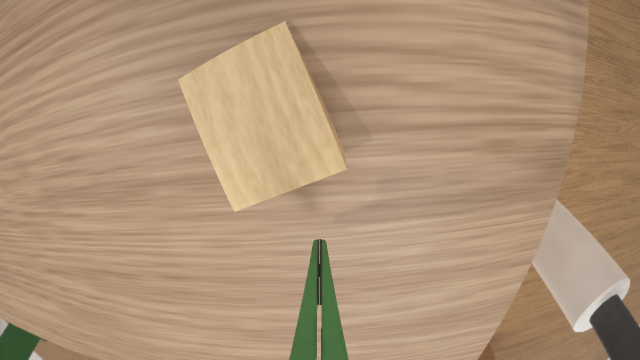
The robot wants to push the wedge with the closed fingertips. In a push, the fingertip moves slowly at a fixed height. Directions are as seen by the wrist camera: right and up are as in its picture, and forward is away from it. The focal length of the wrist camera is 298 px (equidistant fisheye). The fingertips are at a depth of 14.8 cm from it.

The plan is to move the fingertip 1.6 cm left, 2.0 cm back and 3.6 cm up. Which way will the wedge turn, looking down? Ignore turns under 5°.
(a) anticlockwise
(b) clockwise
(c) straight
c

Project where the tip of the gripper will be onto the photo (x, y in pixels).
(281, 170)

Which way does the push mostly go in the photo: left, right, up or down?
up
